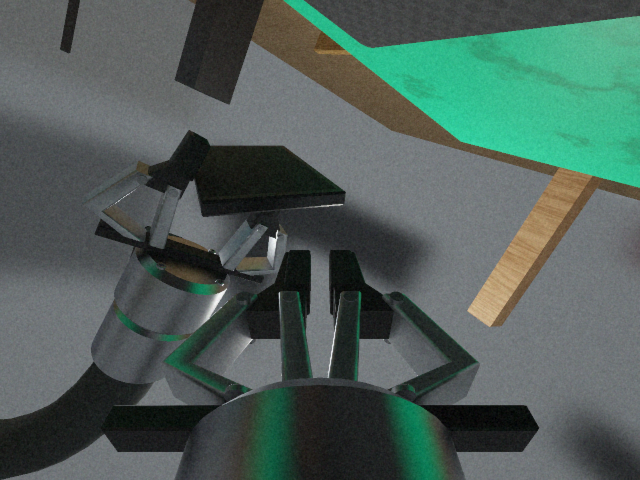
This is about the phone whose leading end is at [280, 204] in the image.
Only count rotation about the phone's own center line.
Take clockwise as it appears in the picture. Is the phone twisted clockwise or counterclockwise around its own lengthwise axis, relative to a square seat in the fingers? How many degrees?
counterclockwise, 31°

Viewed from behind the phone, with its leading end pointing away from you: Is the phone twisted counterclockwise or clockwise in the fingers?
clockwise
